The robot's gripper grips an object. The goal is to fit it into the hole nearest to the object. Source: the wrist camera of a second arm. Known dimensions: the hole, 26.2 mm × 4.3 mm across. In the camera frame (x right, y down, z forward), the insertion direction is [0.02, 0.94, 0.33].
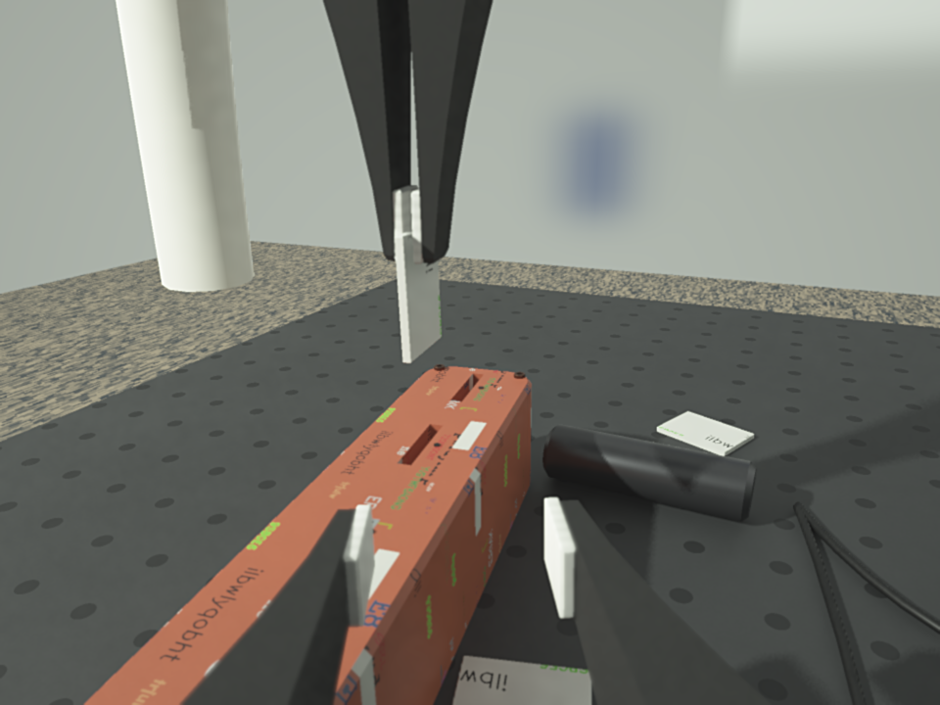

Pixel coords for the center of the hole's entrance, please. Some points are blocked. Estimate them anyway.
(421, 443)
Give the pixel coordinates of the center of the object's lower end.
(423, 349)
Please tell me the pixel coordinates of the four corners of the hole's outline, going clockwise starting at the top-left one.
(430, 424), (442, 425), (411, 465), (396, 463)
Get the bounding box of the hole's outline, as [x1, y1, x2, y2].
[396, 424, 442, 465]
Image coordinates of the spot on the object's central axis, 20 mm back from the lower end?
(419, 276)
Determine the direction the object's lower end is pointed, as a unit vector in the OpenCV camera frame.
[0.04, 0.95, 0.30]
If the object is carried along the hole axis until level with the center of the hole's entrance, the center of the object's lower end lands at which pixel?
(427, 452)
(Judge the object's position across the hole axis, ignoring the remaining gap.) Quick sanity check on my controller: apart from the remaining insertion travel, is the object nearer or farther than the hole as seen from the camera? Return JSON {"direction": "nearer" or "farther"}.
{"direction": "nearer"}
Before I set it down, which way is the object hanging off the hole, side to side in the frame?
Right
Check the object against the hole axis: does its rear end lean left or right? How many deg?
Left, 1 degree
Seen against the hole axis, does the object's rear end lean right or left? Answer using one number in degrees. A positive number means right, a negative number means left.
-1
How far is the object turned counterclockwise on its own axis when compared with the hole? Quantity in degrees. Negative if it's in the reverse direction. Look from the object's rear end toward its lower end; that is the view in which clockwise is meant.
1
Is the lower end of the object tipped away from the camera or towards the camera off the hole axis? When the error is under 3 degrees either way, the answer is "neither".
neither
